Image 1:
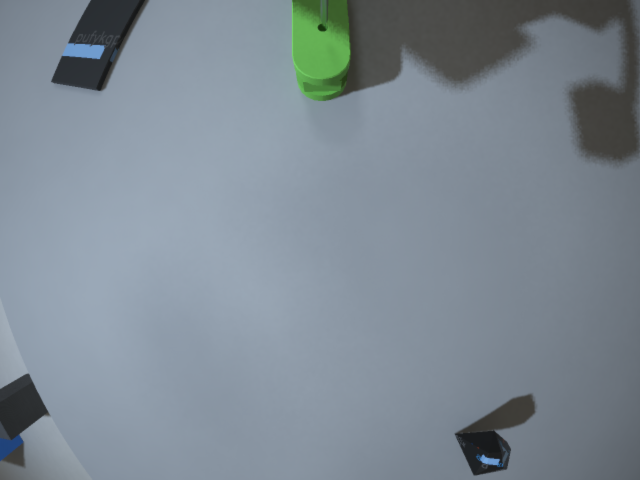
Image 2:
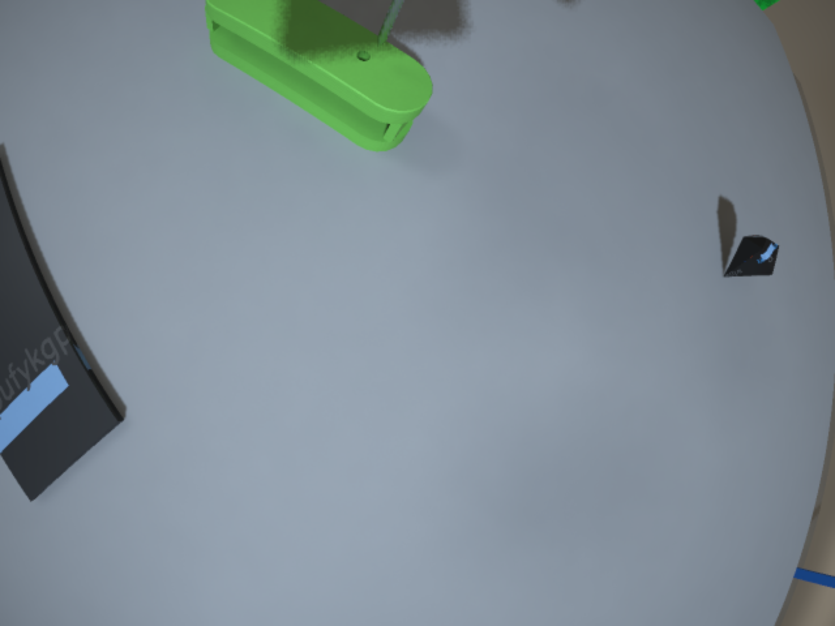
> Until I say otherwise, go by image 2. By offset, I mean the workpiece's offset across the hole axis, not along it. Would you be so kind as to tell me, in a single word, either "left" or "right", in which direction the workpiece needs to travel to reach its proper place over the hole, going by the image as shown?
left
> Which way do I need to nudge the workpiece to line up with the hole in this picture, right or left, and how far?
Left, 3 mm
